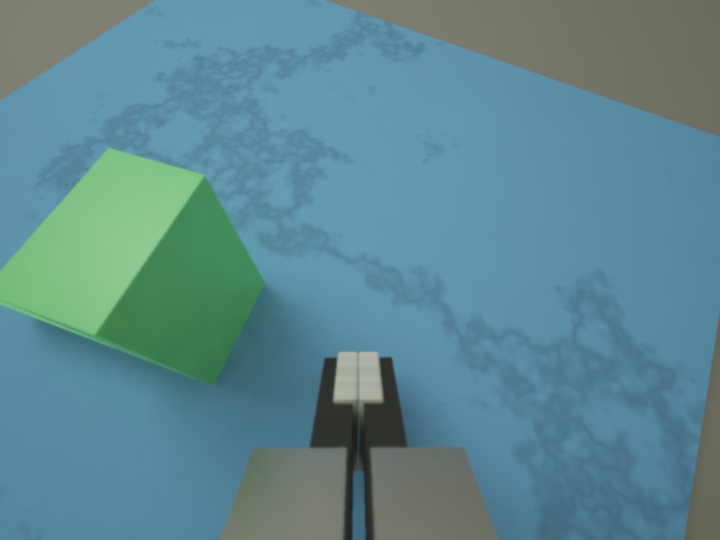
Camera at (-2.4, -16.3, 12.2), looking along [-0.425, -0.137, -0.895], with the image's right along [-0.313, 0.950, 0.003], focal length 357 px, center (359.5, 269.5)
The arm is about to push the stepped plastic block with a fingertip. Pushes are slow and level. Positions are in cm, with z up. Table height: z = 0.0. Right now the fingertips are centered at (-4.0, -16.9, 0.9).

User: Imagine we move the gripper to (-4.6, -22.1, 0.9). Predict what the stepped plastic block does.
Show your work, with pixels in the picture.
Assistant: The push goes from (358, 384) to (215, 318).
In the picture, it goes mostly left.
The center of mass is at (146, 283). Projected to the push's height, it's at (167, 300).
The push's line passes through the center of mass.
Pushing left, through the center of mass, slides it with almost no turn.
Answer: It slides along with almost no turn.
